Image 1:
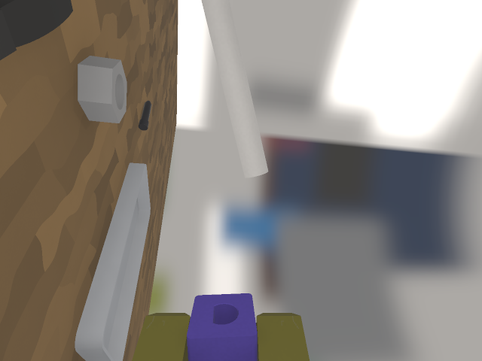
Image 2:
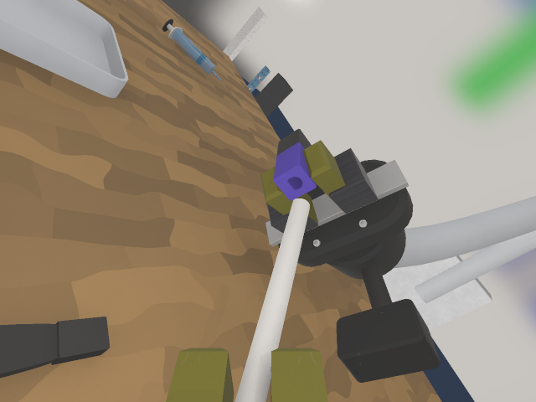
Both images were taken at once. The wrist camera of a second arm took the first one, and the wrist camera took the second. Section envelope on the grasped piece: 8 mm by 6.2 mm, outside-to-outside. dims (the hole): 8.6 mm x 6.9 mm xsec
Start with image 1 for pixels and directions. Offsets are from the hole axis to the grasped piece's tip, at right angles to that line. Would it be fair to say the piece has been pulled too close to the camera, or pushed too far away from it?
pushed
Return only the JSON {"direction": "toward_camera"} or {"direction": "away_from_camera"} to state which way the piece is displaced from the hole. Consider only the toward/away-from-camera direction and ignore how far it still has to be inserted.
{"direction": "away_from_camera"}
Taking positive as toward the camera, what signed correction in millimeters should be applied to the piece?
+10.2 mm
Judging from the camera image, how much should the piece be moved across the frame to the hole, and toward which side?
10.0 mm toward the left
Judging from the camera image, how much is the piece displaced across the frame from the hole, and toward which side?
10.0 mm toward the right
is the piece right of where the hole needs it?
yes
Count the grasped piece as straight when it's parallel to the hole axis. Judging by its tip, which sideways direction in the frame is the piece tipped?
Right
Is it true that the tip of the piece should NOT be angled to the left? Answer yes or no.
no
